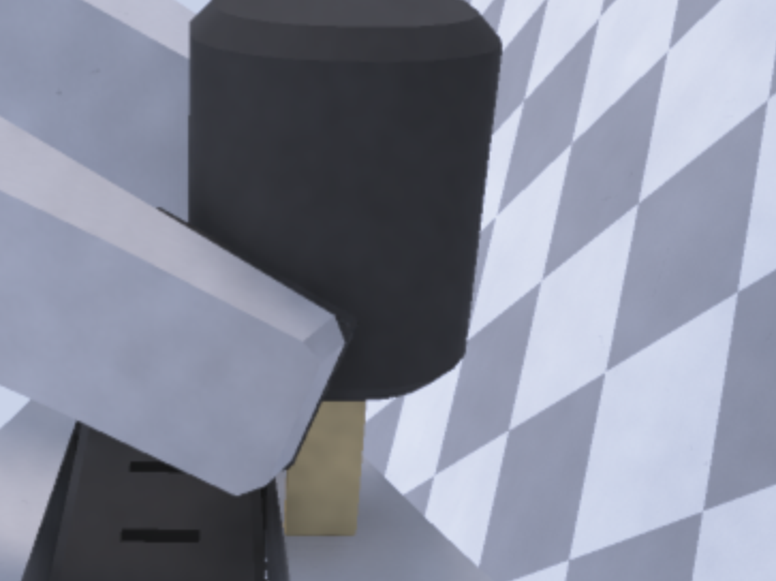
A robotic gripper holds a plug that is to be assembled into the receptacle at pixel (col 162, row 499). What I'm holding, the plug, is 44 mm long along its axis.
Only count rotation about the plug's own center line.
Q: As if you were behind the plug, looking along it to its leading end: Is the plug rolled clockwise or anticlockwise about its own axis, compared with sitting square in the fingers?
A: Anticlockwise
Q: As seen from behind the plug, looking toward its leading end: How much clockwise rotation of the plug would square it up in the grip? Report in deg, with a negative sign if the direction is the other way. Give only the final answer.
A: 29
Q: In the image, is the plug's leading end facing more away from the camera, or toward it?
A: Away
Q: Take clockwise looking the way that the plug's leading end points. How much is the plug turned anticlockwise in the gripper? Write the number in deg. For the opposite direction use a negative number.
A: 29
